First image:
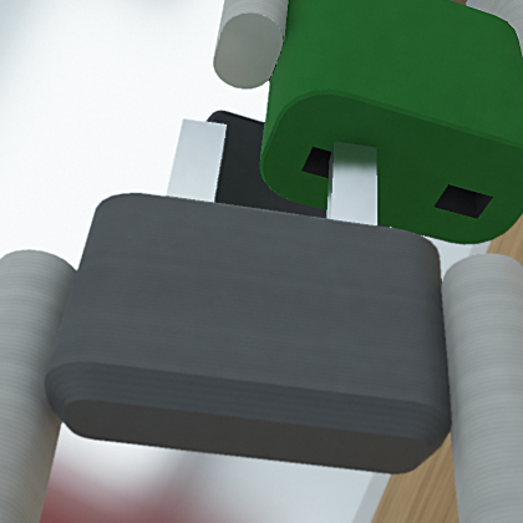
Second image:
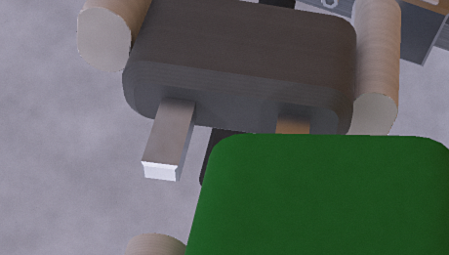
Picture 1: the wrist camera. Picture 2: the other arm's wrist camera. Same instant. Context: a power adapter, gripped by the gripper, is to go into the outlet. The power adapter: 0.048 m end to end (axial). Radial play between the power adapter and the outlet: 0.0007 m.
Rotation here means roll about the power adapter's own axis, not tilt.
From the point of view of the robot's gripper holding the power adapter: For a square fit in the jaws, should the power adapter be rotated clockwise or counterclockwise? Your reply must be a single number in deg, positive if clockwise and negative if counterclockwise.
-9.6

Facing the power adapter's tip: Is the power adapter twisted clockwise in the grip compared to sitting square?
no

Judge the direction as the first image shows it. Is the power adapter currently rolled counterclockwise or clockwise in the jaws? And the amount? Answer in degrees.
clockwise, 9.6 degrees

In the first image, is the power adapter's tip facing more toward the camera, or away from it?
away

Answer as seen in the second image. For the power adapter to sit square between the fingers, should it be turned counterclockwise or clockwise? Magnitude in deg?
clockwise, 9.6 degrees
